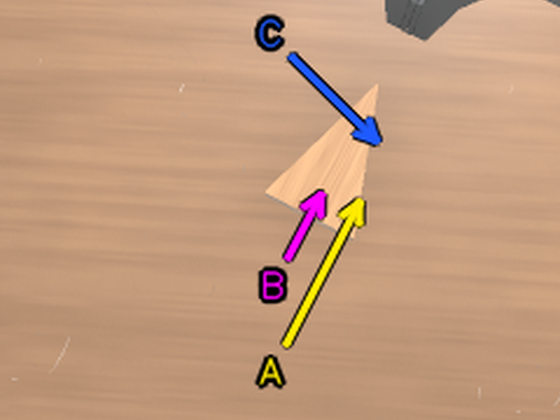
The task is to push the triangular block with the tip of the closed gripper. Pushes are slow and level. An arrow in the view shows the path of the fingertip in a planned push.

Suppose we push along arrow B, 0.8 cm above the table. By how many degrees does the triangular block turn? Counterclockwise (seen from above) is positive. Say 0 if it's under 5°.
0
